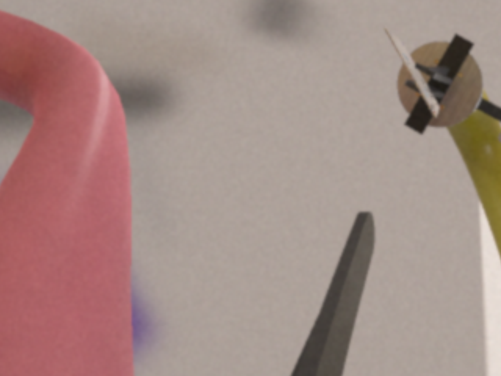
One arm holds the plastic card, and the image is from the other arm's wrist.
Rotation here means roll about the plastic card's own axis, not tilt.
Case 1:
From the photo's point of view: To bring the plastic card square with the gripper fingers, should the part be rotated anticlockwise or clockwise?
anticlockwise
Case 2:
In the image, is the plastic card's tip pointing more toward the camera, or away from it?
toward
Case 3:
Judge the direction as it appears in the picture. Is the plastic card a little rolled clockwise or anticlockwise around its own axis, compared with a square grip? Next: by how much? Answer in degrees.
clockwise, 31°
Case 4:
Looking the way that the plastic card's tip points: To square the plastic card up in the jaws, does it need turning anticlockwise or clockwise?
clockwise
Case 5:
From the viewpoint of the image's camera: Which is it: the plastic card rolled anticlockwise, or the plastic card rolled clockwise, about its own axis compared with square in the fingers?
clockwise
